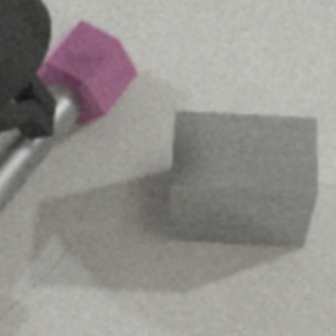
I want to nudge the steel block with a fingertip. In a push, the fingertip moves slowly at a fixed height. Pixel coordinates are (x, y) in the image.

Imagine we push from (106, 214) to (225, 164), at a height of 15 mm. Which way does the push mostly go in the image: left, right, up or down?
right

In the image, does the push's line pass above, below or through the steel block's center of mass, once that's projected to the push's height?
Above it

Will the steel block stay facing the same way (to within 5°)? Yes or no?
No
